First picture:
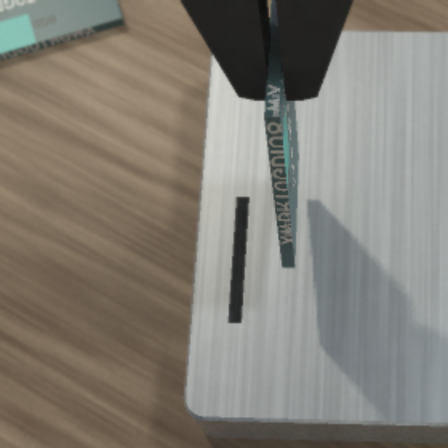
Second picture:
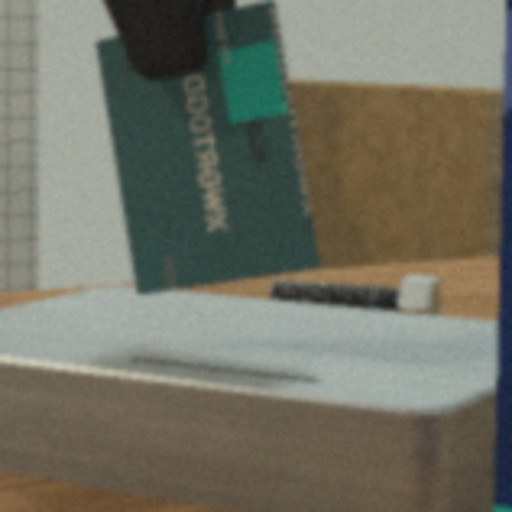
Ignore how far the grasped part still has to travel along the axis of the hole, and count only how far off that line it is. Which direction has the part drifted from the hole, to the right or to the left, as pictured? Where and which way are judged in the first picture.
It has drifted to the right.
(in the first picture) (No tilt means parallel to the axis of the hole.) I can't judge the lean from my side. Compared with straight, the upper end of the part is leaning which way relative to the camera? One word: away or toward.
away
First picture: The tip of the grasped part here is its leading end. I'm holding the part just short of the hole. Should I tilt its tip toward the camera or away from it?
Away from the camera.
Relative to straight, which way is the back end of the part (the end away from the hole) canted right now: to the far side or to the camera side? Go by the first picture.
Far side
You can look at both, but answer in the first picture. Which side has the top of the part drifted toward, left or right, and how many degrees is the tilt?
Right, 4°
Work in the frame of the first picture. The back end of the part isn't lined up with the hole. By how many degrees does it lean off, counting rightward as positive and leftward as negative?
+4°
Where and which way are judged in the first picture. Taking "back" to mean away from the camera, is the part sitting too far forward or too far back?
too far back
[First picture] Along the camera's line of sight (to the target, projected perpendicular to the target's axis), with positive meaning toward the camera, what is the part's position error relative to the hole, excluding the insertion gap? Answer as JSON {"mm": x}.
{"mm": -2.1}
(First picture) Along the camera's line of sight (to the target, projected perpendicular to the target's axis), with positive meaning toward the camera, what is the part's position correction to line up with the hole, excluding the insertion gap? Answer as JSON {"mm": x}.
{"mm": 2.1}
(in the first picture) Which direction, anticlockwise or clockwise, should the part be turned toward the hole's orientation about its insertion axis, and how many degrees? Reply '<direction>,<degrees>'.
clockwise,2
